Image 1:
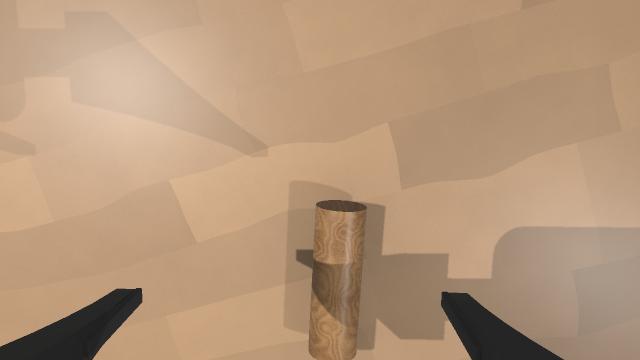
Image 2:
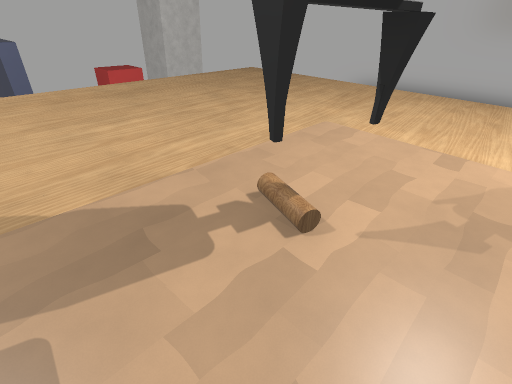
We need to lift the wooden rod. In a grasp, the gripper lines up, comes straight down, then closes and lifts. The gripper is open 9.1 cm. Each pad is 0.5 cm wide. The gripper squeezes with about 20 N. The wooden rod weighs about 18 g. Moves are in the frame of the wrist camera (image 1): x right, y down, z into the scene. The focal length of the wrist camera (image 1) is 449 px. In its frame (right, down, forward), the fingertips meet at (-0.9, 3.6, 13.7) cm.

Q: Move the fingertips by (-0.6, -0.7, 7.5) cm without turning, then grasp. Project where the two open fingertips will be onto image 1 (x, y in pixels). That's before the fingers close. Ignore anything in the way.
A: (192, 239) and (385, 241)

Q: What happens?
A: It's held firmly, and lifts cleanly.
